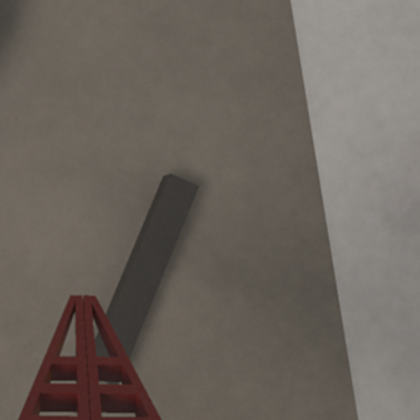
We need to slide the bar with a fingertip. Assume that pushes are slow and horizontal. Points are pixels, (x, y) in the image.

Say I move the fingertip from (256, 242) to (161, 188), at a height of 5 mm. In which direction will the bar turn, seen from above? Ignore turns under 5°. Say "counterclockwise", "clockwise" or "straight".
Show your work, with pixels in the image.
In the image, it goes mostly left.
The center of mass is at (141, 275).
The push's line passes above the center of mass.
Pushing left, above the center of mass, turns it counterclockwise.
Answer: counterclockwise
